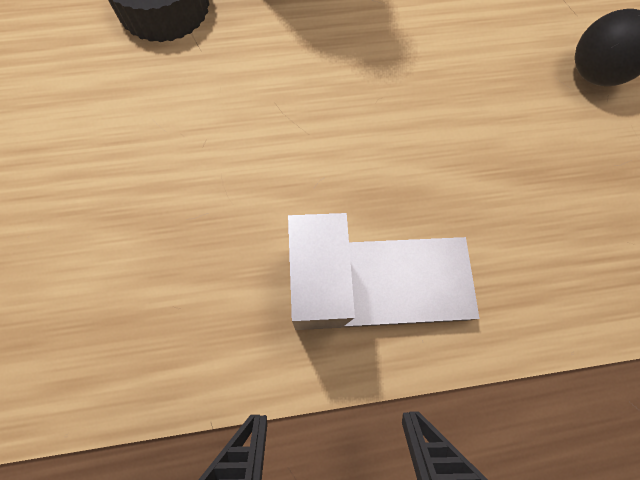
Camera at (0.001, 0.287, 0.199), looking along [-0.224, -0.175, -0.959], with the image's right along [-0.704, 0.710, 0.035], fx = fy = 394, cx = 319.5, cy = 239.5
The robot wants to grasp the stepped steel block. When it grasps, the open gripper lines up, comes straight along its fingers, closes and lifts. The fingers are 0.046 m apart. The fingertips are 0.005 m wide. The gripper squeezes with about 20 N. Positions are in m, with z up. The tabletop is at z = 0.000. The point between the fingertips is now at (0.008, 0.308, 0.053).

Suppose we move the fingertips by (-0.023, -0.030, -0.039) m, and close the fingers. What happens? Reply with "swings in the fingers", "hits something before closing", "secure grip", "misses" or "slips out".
secure grip

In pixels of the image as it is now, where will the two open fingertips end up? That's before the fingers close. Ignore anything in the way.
(267, 317) and (367, 316)

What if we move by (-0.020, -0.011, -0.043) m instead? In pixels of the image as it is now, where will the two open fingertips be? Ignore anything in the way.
(291, 352) and (391, 350)
